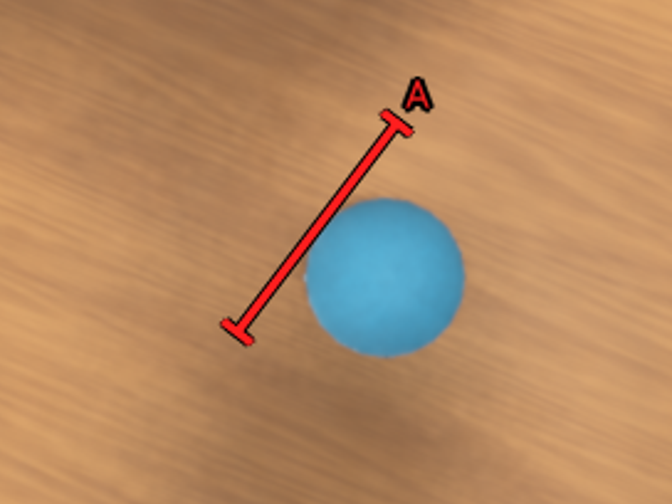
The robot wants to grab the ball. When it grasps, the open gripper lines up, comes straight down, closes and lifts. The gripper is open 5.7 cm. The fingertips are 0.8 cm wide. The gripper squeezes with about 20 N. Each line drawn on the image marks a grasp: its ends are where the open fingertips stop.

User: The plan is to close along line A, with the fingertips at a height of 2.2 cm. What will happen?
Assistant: It slips out as the fingers close.
